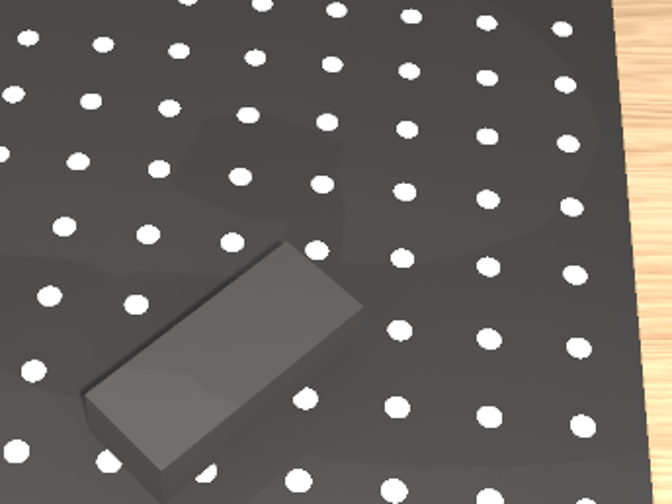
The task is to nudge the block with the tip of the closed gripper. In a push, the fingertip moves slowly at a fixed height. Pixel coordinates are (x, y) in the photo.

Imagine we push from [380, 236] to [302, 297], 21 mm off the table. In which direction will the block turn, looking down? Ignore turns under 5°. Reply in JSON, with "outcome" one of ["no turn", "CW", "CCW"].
{"outcome": "no turn"}

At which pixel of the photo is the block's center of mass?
[226, 368]

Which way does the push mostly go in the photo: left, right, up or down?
left
